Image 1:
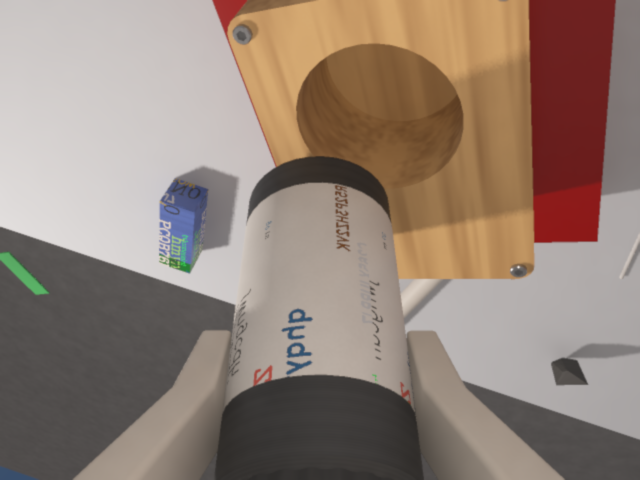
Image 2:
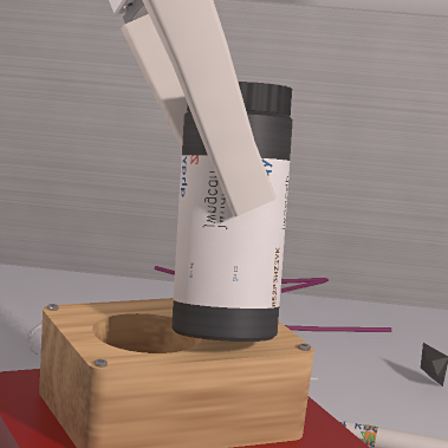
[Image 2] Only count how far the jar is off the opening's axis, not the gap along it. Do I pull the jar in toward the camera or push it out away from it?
Push it out away from the camera, 12 mm.
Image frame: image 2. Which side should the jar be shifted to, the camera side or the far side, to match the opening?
The far side, 12 mm.
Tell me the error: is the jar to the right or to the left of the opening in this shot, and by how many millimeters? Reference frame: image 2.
To the right, 37 millimeters
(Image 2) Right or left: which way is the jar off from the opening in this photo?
It's off to the right.
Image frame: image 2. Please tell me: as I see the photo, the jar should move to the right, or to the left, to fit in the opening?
To the left
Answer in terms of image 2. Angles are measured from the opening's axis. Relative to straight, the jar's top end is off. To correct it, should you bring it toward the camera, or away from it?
toward
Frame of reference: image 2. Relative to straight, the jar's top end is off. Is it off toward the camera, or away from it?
away
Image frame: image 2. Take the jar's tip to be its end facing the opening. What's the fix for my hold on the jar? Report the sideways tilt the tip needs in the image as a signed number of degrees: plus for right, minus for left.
-2°
